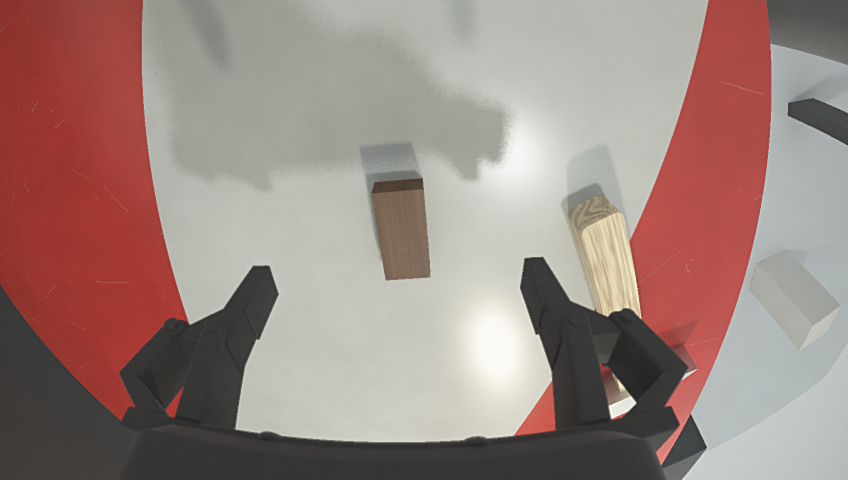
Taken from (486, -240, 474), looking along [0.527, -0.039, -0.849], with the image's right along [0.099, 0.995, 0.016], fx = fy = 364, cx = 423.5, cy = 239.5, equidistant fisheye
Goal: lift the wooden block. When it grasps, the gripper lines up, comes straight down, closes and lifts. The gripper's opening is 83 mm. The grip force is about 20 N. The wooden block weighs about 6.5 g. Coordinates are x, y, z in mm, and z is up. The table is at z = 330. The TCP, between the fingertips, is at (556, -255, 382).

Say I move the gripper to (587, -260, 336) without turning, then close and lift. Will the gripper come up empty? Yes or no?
No
